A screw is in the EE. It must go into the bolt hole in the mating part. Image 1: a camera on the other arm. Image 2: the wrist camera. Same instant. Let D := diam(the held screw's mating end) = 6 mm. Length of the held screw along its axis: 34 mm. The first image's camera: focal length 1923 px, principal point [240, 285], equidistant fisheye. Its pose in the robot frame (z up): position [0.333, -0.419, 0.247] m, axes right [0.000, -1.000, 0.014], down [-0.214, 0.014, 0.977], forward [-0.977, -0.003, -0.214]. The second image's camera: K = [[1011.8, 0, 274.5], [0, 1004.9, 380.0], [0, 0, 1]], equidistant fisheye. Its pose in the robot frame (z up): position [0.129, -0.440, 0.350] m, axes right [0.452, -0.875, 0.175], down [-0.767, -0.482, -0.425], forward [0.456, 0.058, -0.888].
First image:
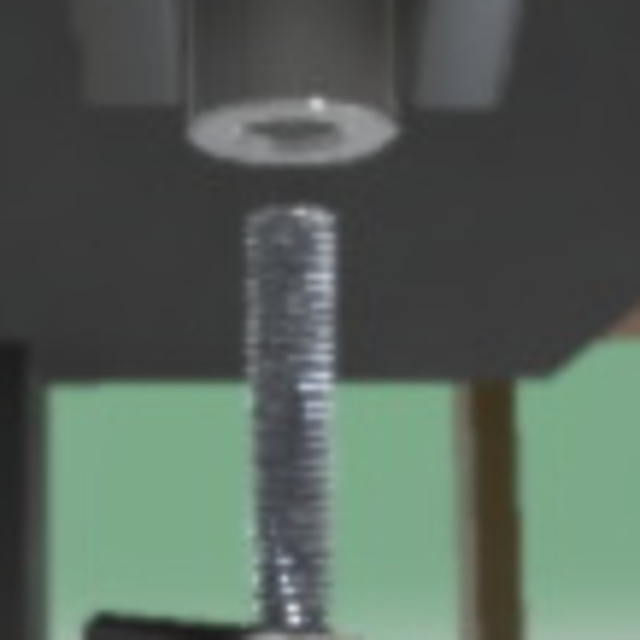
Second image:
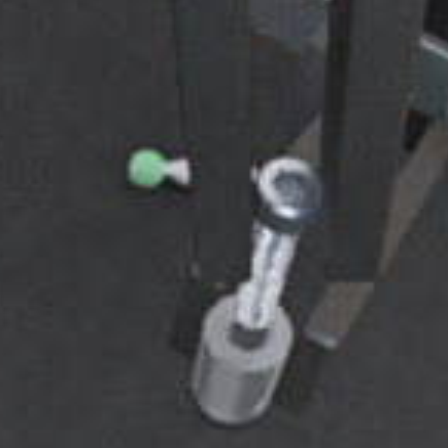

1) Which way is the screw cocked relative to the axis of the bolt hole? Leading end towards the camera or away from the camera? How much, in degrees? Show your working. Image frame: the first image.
If it were straight, the screw would be seen about 75° from end-on
It's seen about 75° from end-on
Its back end leans 75 - 75 = 0°
So: 0°
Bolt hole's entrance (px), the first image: [291, 137]
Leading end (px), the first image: [290, 216]
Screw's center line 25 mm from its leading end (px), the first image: [292, 584]
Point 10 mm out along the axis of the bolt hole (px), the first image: [292, 278]
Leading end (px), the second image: [252, 312]
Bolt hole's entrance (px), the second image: [248, 330]
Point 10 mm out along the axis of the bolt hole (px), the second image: [257, 298]
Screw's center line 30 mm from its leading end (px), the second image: [286, 200]
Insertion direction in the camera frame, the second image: [-0.16, 0.43, 0.89]
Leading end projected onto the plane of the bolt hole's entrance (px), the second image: [247, 330]
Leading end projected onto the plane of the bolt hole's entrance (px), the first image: [289, 137]
